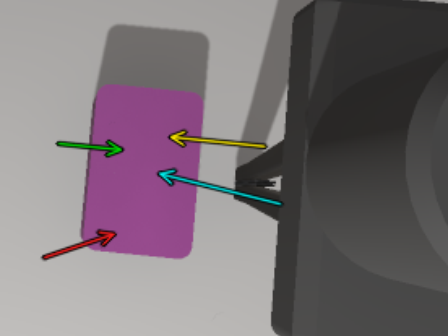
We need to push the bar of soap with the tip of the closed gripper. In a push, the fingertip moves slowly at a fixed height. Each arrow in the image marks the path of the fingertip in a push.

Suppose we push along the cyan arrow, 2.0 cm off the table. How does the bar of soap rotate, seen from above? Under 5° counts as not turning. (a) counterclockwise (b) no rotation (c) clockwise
b
